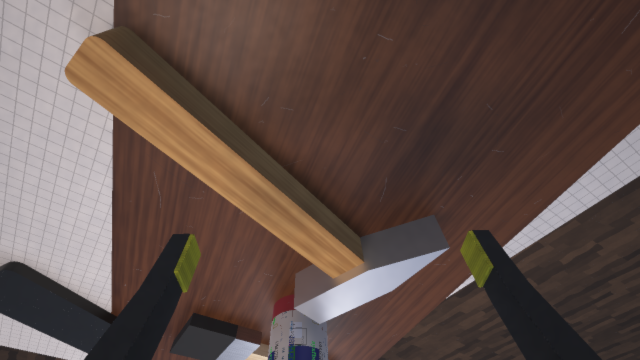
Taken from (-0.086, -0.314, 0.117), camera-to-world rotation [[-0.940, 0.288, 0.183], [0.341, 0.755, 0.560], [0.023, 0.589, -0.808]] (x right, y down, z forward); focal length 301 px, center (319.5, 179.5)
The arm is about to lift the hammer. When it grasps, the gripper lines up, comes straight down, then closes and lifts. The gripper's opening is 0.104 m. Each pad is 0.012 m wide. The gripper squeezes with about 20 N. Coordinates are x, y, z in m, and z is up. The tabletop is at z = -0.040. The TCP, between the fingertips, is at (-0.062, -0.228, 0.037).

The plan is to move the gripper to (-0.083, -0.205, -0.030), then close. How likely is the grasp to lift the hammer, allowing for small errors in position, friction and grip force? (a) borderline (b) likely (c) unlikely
c

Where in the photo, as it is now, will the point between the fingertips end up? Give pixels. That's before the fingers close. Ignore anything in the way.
(372, 173)

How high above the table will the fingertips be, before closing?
0.010 m

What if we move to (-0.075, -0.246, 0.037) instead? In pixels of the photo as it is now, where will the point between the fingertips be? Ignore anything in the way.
(350, 199)

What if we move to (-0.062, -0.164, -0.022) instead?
(357, 237)

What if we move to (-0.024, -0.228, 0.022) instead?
(251, 237)

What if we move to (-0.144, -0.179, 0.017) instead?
(521, 232)

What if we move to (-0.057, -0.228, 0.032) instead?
(321, 235)

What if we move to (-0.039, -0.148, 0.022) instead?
(338, 318)

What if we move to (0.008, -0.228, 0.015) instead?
(196, 244)

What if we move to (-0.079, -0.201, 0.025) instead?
(384, 251)
